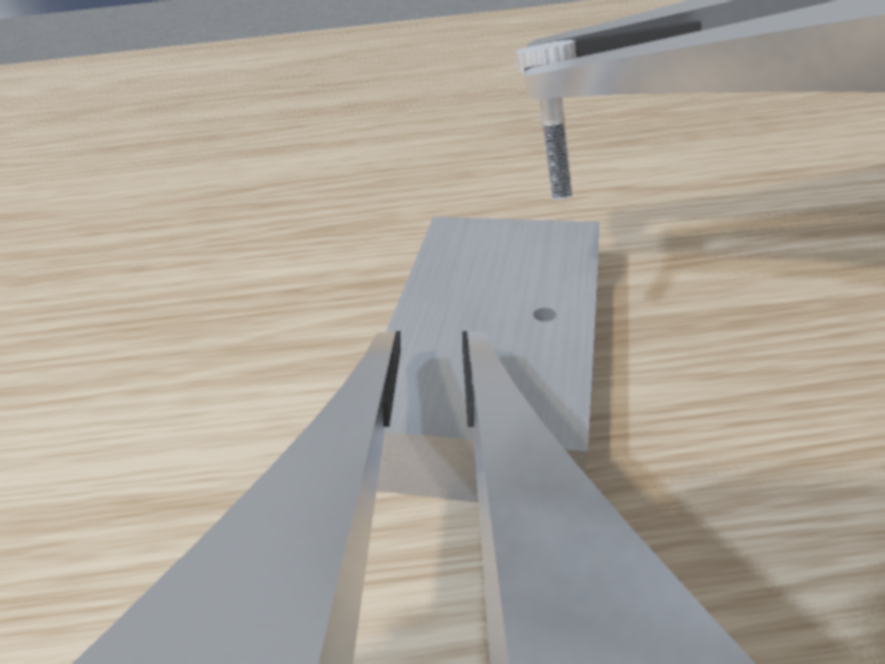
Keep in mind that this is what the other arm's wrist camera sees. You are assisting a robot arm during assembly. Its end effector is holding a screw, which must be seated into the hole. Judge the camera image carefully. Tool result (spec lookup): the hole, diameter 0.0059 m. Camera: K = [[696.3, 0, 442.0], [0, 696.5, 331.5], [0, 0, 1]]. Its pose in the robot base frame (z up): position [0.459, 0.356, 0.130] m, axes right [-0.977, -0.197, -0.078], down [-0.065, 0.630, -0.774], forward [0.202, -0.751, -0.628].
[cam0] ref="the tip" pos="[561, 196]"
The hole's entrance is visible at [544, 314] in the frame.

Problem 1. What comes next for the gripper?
Tilt the screw's upper end 8° to the right and 12° nearer to the camera, pivoting on its tip. Shift the screw 0.003 m to the left. Then slide it straight in.

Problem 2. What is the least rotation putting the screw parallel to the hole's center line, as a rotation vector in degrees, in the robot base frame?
[-11, -9, 0]

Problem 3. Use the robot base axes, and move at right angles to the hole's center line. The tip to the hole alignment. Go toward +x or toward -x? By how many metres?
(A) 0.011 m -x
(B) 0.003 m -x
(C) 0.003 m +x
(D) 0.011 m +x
C

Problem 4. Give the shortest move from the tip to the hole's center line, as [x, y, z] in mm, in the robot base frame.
[3.3, 0.1, 0.0]

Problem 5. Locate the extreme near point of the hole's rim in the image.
[544, 321]

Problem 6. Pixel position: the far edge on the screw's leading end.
[562, 193]

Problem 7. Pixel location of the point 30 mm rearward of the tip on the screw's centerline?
[545, 53]

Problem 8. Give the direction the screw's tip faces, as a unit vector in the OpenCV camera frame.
[0.19, 0.88, 0.43]

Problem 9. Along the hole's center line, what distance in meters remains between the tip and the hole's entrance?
0.033 m

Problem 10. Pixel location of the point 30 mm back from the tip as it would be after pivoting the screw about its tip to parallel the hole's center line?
[566, 58]

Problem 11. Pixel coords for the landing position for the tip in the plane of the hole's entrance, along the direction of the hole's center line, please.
[558, 315]
